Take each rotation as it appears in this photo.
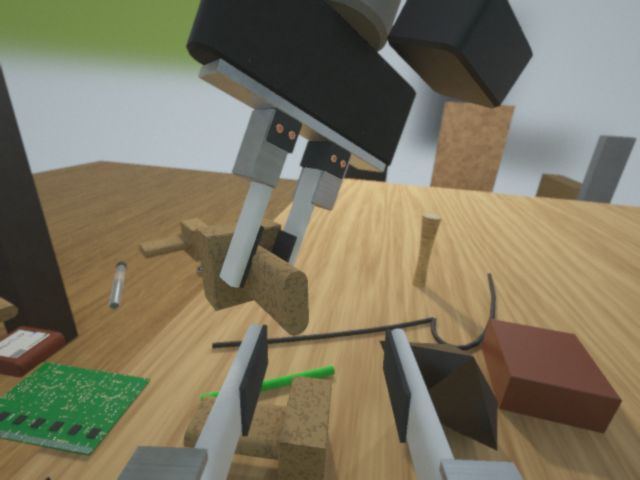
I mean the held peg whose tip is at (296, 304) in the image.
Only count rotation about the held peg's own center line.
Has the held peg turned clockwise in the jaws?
no
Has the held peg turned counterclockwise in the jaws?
yes
